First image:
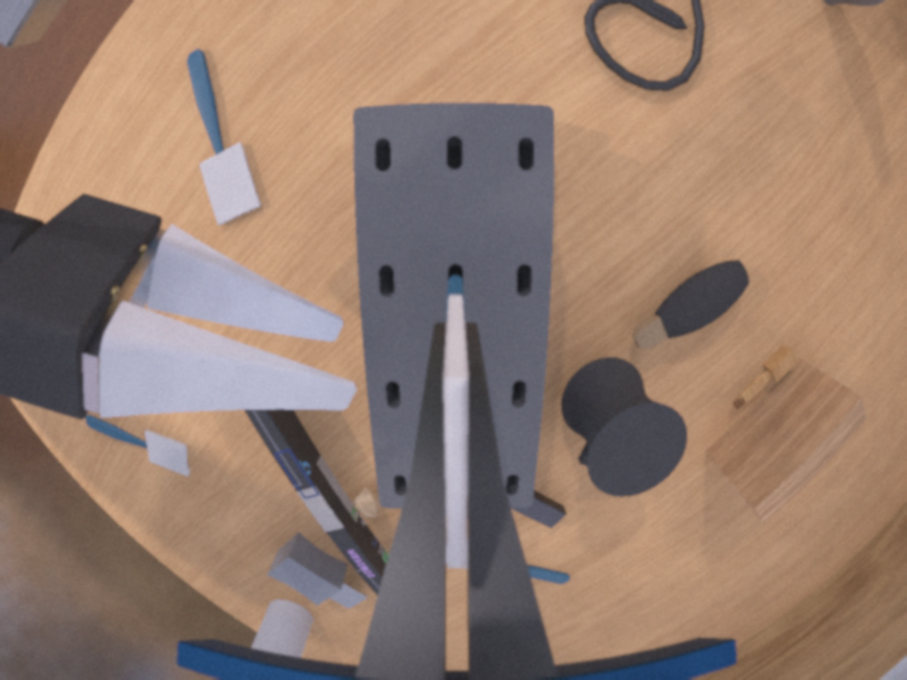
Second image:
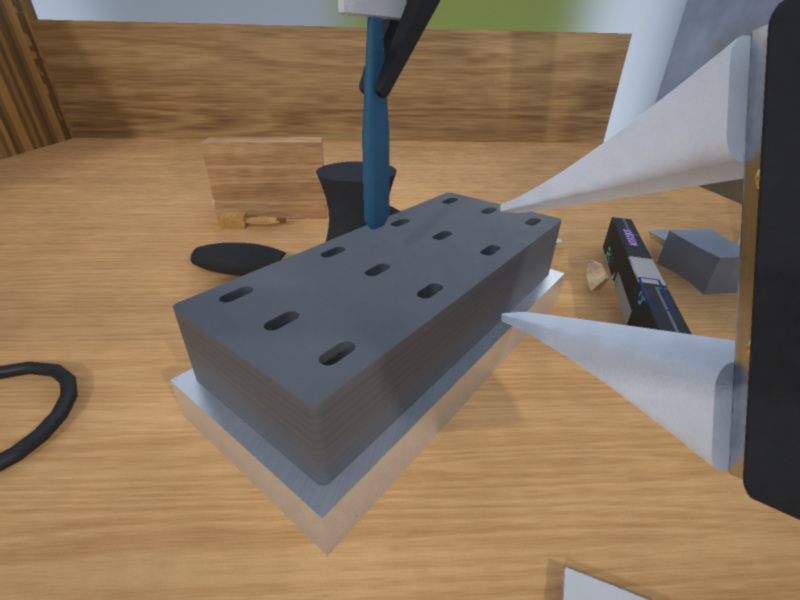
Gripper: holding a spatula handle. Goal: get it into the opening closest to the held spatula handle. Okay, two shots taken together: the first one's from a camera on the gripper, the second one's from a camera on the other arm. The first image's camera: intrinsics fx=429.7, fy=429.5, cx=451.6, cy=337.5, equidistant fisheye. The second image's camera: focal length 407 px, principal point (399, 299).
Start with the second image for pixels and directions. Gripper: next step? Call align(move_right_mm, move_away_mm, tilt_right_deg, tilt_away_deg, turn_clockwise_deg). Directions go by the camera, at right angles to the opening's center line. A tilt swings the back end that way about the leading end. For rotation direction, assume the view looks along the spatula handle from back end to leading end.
align(0.0, 0.0, 0, 0, 0)
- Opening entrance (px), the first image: (455, 280)
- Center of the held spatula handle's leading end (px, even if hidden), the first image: (455, 290)
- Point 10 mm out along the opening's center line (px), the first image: (455, 285)
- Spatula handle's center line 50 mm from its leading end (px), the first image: (455, 333)
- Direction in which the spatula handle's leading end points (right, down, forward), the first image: [0.01, -0.32, 0.95]
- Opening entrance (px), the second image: (377, 269)
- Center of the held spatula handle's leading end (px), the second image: (377, 226)
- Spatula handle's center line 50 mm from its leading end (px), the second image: (375, 93)
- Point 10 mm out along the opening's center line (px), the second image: (377, 249)
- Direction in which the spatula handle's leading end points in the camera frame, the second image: [-0.02, 0.85, 0.52]
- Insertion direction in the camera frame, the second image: [-0.02, 0.85, 0.52]
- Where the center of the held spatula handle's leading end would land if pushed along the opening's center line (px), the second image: (377, 269)
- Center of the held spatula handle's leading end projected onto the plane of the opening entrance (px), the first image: (455, 280)

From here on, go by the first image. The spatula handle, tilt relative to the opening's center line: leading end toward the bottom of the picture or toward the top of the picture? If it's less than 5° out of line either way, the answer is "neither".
neither
